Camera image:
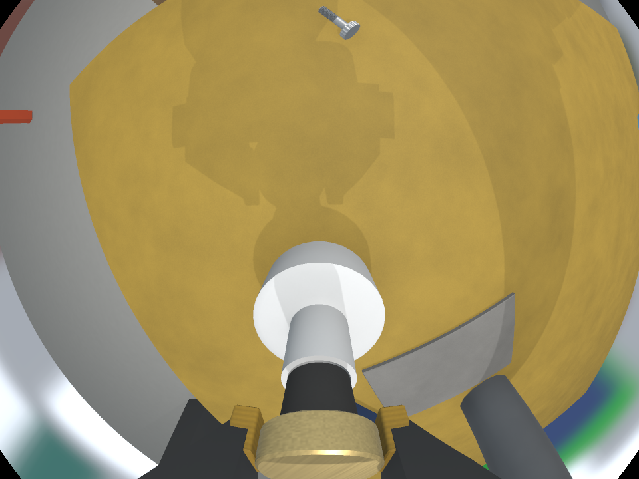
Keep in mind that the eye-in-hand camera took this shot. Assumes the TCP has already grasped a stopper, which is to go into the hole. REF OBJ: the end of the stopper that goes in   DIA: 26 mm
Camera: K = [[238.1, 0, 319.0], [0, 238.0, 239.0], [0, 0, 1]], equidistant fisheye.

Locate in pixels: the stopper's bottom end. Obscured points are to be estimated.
x=318, y=383
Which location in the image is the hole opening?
x=318, y=381
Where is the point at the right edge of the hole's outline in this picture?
x=350, y=380
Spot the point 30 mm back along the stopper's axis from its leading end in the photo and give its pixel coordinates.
x=319, y=452
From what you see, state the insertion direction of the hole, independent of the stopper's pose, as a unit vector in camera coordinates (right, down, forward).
[0.00, -0.28, 0.96]
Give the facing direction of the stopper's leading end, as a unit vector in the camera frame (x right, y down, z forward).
[-0.01, -0.28, 0.96]
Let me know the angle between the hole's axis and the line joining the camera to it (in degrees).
50°
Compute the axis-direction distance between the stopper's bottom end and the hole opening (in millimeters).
6.0 mm
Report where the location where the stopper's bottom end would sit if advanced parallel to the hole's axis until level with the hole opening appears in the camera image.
x=318, y=372
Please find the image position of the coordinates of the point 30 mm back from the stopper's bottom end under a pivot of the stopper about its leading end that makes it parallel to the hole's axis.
x=318, y=452
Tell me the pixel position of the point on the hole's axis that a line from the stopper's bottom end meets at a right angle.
x=318, y=392
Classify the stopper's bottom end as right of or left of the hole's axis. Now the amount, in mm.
left, 0.1 mm
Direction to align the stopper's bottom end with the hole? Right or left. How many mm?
right, 0.1 mm
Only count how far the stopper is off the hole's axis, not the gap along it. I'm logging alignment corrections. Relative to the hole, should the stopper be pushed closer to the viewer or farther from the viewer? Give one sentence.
It should be pushed farther from the viewer.
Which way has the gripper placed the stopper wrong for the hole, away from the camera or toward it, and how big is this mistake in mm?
Toward the camera, 6.2 mm.
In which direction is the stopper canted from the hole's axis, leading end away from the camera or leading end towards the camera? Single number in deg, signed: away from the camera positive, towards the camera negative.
0
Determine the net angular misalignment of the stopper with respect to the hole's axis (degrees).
1°
